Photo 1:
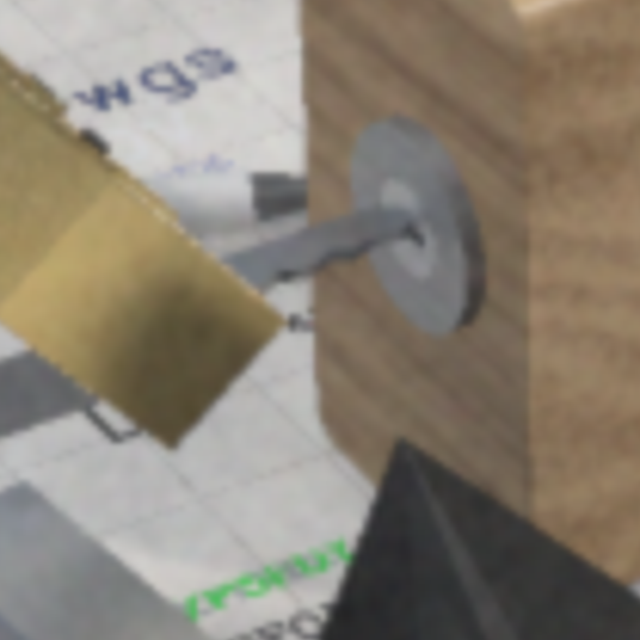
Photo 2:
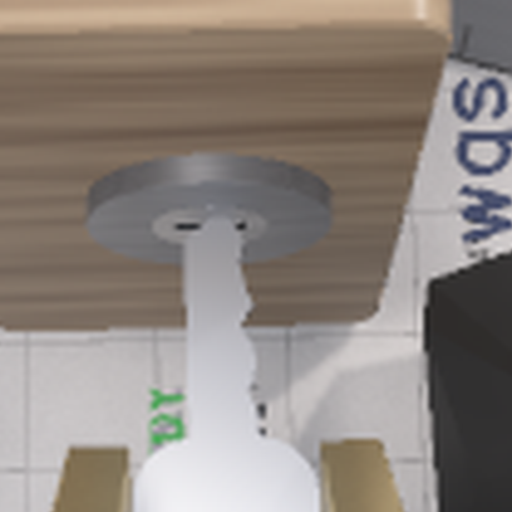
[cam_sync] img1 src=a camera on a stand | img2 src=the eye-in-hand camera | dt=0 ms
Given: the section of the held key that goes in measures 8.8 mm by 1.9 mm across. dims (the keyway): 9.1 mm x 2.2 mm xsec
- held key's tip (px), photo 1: (410, 218)
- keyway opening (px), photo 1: (407, 228)
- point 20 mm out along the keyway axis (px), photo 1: (283, 271)
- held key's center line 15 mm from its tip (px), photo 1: (317, 250)
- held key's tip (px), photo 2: (218, 220)
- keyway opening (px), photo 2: (209, 226)
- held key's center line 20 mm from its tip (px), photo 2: (223, 373)
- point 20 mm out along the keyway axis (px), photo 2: (214, 377)
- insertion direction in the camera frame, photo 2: [-0.03, -0.99, 0.17]
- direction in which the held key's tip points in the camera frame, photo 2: [-0.03, -0.99, 0.17]
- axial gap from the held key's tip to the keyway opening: 0.1 mm
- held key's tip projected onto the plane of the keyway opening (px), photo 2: (218, 219)
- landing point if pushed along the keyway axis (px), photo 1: (411, 217)
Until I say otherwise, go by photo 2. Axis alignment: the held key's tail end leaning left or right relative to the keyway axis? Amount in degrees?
0°
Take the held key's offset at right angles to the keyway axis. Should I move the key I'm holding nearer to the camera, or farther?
I should move it farther.
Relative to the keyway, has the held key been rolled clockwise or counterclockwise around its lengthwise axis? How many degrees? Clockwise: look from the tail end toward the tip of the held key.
Can't tell exactly from this view: probably between 19° clockwise and 9° counterclockwise. A closer look or another angle would help.
